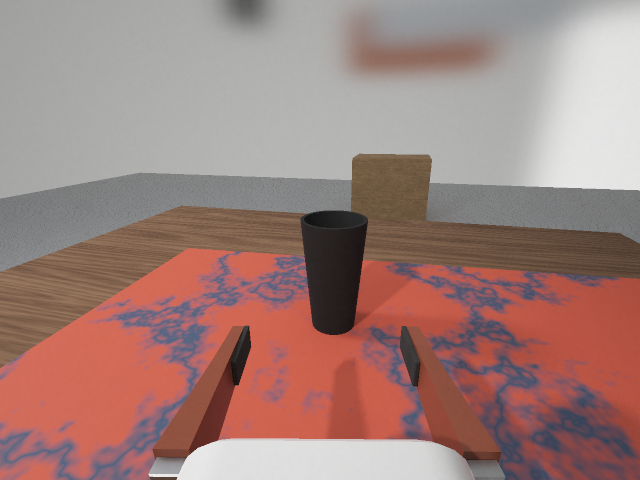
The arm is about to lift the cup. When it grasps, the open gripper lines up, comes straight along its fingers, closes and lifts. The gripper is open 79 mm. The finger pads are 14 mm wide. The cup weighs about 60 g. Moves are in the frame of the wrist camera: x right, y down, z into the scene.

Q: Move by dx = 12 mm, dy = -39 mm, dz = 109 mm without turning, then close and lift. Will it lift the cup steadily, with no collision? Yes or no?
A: No

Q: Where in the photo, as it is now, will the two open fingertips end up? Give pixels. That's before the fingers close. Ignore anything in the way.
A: [291, 253] and [382, 253]
